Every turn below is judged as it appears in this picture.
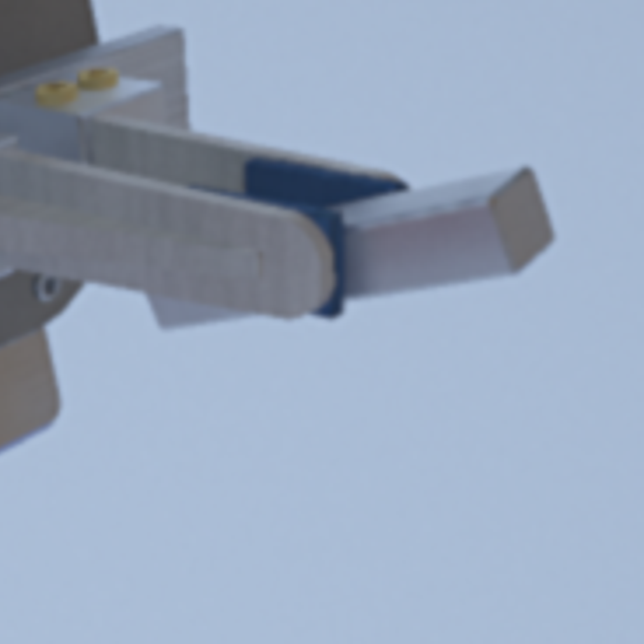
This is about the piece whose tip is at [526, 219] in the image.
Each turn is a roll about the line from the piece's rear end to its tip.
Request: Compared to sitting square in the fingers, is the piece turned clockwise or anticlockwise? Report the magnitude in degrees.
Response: anticlockwise, 8 deg
